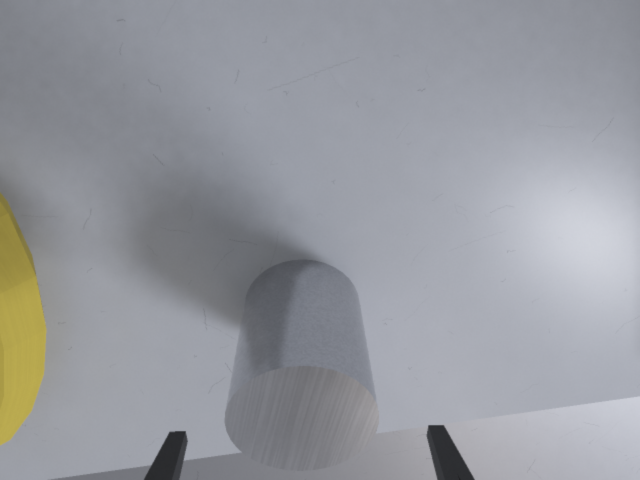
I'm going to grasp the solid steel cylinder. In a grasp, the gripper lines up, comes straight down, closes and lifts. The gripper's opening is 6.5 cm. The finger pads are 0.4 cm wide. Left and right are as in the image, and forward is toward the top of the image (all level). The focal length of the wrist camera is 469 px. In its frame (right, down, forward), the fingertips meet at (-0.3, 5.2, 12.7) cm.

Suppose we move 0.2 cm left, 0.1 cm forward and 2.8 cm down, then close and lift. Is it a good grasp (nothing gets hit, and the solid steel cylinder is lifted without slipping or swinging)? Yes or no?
Yes

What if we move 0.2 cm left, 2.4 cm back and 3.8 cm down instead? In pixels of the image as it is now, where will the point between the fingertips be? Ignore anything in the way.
(301, 389)

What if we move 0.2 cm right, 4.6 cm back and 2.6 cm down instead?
(314, 457)

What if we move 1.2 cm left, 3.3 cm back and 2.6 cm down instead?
(275, 432)

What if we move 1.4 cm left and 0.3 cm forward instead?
(253, 427)

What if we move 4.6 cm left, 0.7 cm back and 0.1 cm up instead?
(140, 457)

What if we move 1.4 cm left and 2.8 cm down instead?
(263, 360)
